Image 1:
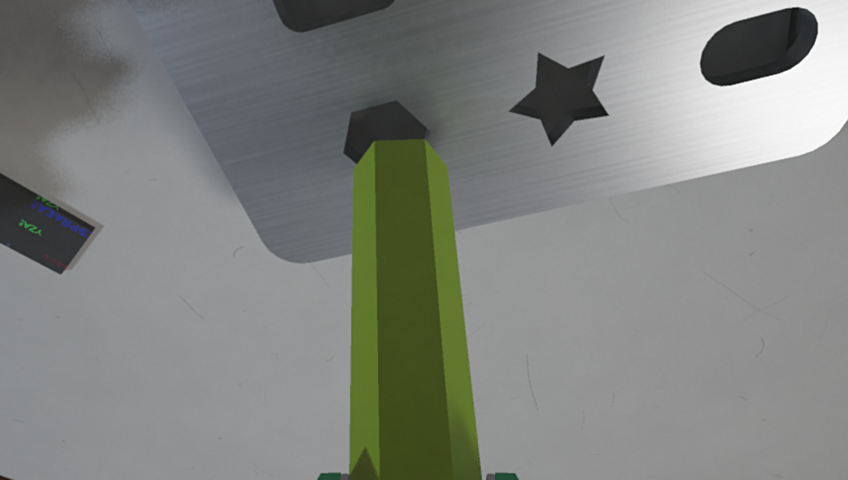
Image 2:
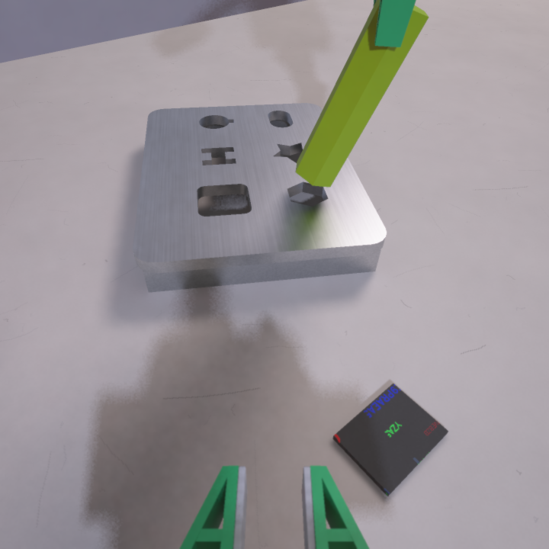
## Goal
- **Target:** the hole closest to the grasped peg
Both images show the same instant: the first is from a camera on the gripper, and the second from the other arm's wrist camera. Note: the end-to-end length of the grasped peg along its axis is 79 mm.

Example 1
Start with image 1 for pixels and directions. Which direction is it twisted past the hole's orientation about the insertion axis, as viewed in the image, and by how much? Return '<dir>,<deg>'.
clockwise,15

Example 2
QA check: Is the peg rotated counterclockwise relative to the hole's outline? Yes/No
No

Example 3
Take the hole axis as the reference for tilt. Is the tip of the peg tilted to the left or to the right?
The tip is tilted to the left.

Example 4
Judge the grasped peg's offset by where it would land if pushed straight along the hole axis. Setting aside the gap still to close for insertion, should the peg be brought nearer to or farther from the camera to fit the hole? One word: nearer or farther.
nearer

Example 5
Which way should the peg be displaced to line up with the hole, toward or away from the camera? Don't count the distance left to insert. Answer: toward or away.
toward

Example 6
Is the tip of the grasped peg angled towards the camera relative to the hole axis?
Yes
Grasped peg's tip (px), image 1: (400, 168)
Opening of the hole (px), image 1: (386, 142)
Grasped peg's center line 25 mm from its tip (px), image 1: (405, 263)
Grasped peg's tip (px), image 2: (313, 174)
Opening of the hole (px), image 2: (307, 193)
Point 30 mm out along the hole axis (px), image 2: (312, 137)
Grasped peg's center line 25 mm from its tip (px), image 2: (337, 129)
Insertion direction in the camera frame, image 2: [-0.03, 0.71, 0.71]
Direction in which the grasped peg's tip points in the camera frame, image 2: [-0.38, 0.67, 0.64]
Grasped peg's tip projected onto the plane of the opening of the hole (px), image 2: (311, 190)
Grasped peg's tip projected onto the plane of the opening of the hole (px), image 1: (401, 149)

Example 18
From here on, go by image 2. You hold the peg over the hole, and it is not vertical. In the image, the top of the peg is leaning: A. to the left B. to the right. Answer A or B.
B

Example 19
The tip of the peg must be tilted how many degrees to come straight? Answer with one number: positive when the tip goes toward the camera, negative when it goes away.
-3°

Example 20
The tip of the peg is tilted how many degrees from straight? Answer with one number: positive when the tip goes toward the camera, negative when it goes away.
+3°

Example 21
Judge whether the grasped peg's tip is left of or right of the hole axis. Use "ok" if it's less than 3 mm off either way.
ok

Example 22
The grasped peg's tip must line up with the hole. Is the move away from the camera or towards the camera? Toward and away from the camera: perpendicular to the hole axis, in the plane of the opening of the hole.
Towards
